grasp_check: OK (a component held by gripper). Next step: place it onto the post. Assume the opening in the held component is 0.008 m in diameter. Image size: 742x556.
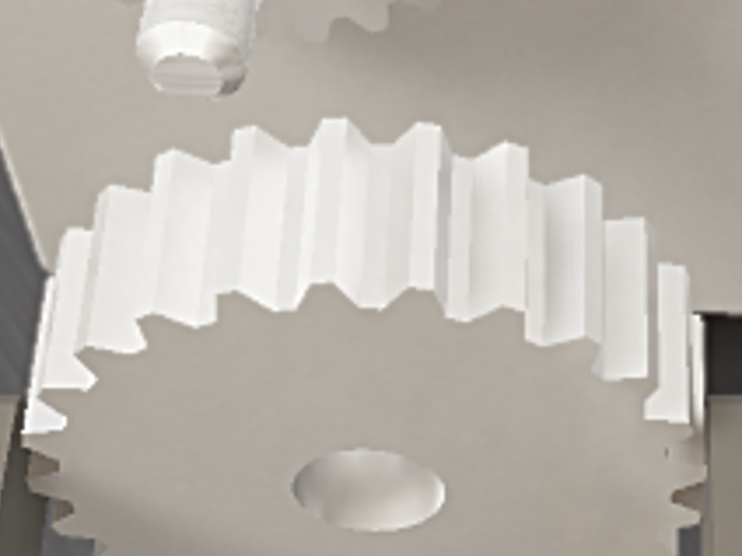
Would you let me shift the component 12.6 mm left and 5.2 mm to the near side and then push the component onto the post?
No. Tilt the component's back end 3 deg left, pivoting on its leading end. Then make that move, and guide it straight on.
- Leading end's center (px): (377, 340)
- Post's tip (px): (187, 77)
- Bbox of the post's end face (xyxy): [153, 53, 222, 101]
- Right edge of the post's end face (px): (221, 84)
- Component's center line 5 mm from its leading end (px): (373, 414)
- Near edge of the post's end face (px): (190, 54)
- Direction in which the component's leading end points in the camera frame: [0.00, -0.86, 0.51]
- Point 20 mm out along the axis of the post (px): (126, 371)
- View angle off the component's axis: 54 deg
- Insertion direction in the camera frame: [0.05, -0.85, 0.52]
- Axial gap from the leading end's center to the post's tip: 11.4 mm
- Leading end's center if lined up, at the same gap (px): (154, 238)
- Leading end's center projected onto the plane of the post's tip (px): (398, 182)
